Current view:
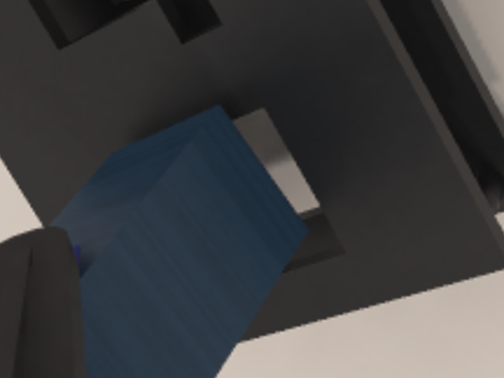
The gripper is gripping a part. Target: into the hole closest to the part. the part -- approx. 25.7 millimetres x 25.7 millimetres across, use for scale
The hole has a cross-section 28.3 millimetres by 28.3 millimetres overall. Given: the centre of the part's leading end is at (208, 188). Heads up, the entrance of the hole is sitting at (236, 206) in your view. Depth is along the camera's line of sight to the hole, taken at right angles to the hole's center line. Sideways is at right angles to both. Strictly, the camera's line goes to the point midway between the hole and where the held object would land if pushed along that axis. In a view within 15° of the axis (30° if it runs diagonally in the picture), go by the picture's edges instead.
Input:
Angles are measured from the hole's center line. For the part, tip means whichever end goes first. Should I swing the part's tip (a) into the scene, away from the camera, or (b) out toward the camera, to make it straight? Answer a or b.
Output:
a
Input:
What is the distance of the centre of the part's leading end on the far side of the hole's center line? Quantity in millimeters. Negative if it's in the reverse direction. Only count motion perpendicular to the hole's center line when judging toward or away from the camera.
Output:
-2
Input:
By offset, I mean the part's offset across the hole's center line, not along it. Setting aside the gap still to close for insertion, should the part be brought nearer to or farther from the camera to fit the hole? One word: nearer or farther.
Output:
farther
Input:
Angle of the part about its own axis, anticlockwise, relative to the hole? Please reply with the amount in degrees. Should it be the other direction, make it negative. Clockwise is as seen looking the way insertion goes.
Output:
3
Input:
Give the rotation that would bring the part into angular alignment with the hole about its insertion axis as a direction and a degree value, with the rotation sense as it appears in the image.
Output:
clockwise 3 deg
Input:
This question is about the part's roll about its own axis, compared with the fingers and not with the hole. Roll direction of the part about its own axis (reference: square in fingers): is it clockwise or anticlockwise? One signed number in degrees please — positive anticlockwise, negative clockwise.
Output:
15
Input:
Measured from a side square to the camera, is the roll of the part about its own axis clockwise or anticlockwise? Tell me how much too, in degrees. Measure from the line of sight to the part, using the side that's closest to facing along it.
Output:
Clockwise, 24°
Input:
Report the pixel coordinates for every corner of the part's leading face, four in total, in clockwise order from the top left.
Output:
(117, 152), (220, 106), (305, 225), (198, 261)
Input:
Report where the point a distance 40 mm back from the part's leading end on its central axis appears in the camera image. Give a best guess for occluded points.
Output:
(93, 342)
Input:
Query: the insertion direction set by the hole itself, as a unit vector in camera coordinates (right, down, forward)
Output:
[0.47, -0.47, 0.75]
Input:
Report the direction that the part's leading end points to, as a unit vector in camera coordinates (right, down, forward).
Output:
[0.49, -0.58, 0.65]
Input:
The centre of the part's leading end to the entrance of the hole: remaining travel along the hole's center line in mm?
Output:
3 mm
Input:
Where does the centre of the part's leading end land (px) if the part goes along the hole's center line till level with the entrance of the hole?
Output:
(215, 180)
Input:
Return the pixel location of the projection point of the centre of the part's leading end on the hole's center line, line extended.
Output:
(229, 215)
